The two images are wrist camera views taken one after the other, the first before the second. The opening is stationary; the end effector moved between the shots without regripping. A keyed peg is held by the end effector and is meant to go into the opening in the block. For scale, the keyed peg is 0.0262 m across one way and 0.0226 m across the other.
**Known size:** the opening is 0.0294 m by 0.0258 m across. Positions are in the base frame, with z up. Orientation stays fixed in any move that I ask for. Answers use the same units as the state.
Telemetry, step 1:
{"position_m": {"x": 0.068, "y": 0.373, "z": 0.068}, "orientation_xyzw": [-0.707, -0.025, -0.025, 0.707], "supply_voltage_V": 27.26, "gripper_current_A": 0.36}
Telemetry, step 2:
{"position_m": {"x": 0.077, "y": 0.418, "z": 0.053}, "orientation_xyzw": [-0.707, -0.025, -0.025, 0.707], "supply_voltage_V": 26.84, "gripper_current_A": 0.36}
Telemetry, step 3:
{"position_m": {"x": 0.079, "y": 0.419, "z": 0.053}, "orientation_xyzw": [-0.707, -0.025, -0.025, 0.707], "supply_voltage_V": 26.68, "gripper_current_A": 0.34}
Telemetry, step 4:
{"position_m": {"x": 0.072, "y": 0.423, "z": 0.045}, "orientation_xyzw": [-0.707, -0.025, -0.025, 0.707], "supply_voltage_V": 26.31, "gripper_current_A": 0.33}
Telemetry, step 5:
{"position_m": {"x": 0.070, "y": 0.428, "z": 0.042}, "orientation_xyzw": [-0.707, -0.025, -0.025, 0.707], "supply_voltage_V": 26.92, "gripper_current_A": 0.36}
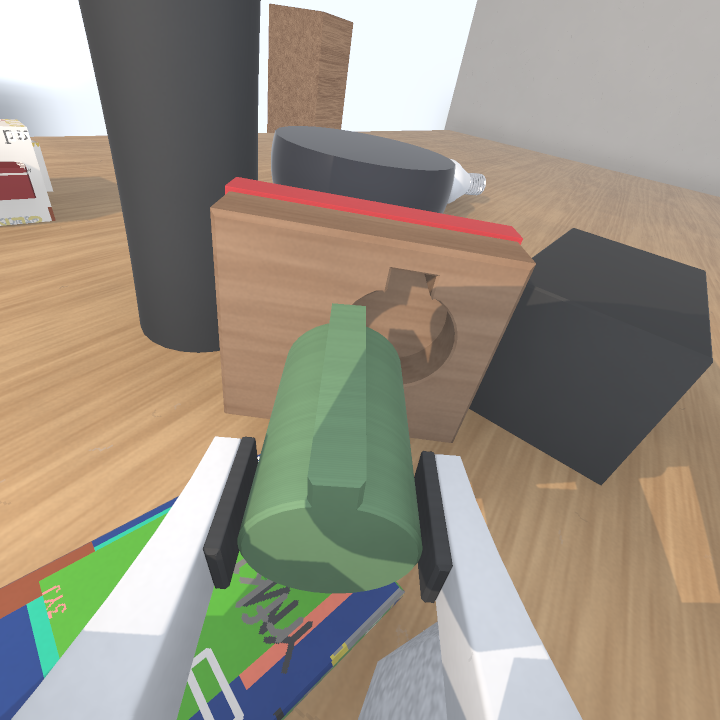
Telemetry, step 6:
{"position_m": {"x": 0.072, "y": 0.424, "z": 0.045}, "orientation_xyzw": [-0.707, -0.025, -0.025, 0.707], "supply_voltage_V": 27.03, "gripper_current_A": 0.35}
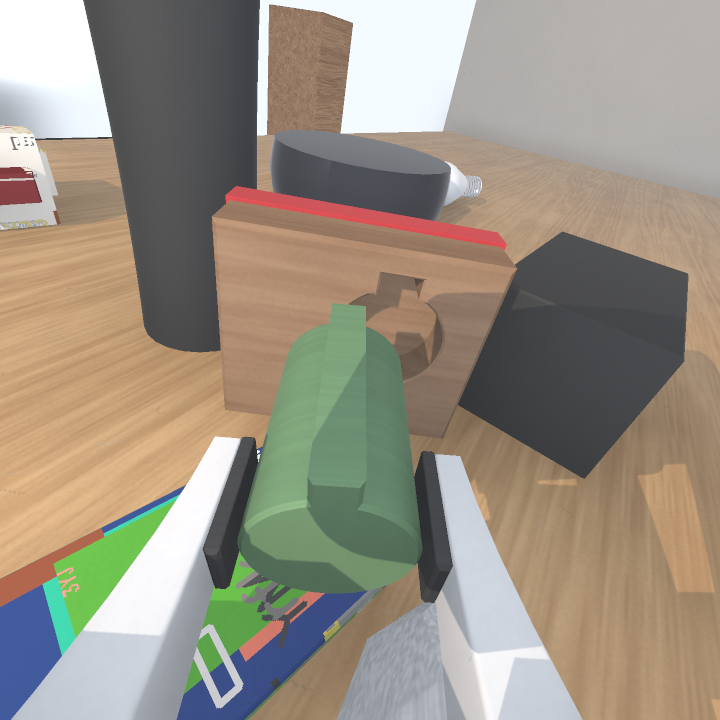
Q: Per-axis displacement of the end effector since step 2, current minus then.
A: {"x": -0.005, "y": 0.006, "z": -0.008}
